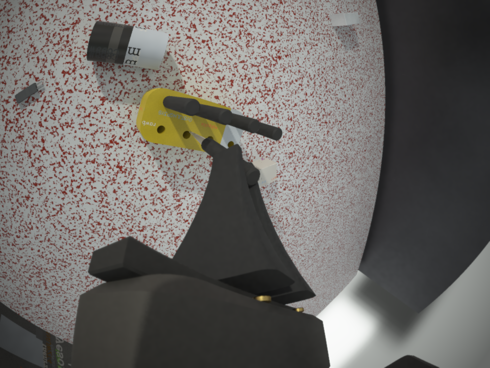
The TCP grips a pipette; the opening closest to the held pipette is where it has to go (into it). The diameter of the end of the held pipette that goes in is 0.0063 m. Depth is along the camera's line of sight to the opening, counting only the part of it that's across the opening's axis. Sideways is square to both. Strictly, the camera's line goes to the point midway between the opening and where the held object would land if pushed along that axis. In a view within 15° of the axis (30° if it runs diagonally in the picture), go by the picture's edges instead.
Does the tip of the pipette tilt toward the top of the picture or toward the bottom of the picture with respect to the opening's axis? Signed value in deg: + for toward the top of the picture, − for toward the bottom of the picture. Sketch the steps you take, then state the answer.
Tip at (190, 131)
50 mm back along its center line: (217, 151)
If it were straight, that would be at (216, 146)
The difference has a component of 3.9 px toward the bottom of the picture
At about 1.58 px/mm, that's 3.9 / 1.58 = 2.5 mm
Its tail end leans asin(2.5 / 50) = 3° that way, so its tip points toward the top of the picture
So: 3
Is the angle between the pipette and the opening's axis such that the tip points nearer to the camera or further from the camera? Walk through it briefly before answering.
If it were straight, the pipette would be seen about 22° from end-on
It's seen about 25° from end-on
Its tail end leans 25 - 22 = 3° further from the camera, so its tip points nearer to the camera
So: Nearer
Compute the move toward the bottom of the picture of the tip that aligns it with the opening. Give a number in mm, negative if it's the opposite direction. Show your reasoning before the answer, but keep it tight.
Tip at (190, 131), opening at (186, 134)
Gap along the axis ≈ 0.2 mm
Pushed straight in, it lands at (189, 131)
Its miss has a component of 4.4 px toward the top of the picture
Scale that way ≈ 1.21 px/mm
Offset = 4.4 / 1.21 = 3.6 mm
So: 3.6
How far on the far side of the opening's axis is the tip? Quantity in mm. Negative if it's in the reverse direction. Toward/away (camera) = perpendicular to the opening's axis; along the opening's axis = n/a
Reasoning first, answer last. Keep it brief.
Tip at (190, 131), opening at (186, 134)
Gap along the axis ≈ 0.2 mm
Pushed straight in, it lands at (189, 131)
Its miss has a component of 1.2 px further from the camera
Scale that way ≈ 1.1 px/mm
Offset = 1.2 / 1.1 = 1.1 mm
So: 1.1
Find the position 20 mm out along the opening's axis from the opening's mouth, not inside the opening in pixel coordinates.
(195, 140)
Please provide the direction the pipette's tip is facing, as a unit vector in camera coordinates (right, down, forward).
[-0.55, -0.45, 0.71]
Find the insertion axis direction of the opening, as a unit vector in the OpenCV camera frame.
[-0.55, -0.39, 0.74]
